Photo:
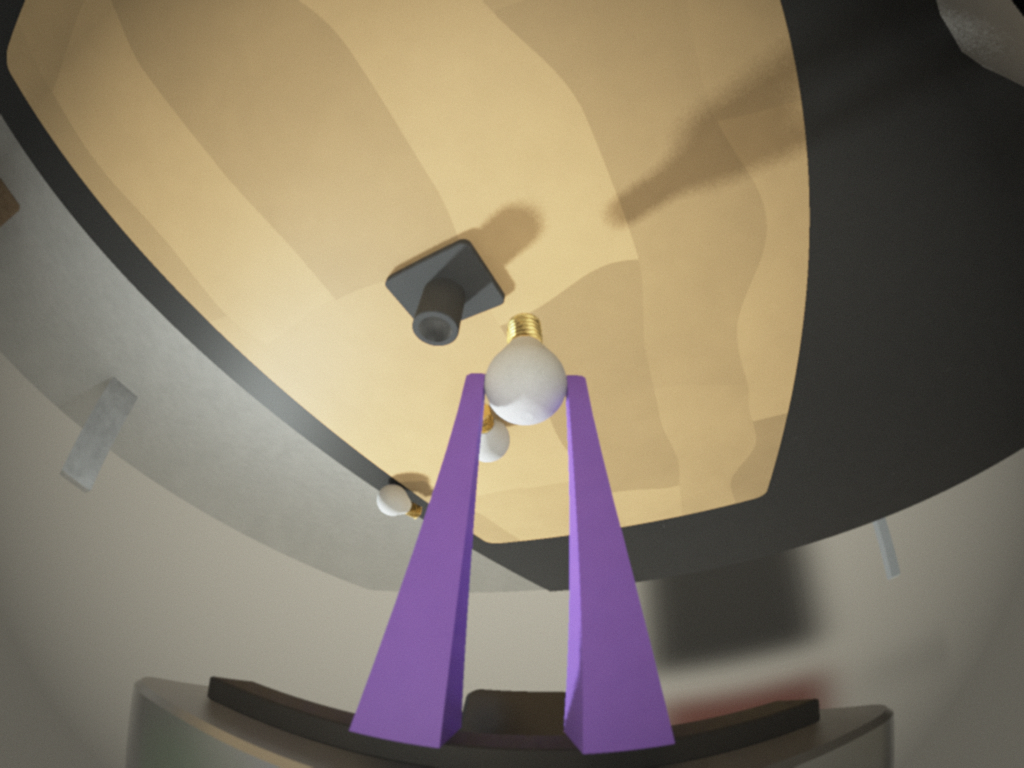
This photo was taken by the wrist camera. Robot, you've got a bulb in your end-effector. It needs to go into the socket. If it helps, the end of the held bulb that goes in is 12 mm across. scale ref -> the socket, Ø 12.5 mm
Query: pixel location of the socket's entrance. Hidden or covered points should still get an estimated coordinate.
(435,329)
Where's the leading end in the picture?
(524,325)
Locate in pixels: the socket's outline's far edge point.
(434,341)
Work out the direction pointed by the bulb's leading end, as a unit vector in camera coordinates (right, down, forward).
[0.03, -0.77, 0.64]
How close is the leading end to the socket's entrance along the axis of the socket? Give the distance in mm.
2.2 mm
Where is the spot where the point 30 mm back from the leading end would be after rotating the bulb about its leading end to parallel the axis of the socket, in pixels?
(522,392)
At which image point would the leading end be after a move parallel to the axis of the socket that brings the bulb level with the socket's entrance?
(524,321)
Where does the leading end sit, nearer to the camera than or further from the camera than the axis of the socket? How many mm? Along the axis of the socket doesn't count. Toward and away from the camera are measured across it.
Nearer, 10.0 mm
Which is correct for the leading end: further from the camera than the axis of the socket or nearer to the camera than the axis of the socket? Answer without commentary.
Nearer
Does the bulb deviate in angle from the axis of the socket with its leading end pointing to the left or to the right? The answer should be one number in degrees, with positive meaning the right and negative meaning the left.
-2
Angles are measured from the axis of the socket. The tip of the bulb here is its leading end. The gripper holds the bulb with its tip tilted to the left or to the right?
The tip is tilted to the left.
